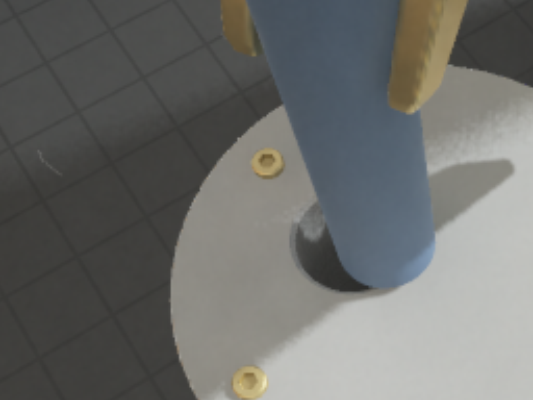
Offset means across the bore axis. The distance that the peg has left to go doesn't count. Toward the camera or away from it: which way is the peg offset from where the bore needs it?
Toward
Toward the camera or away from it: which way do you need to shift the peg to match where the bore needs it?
Away
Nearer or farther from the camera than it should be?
nearer
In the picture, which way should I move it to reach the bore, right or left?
left
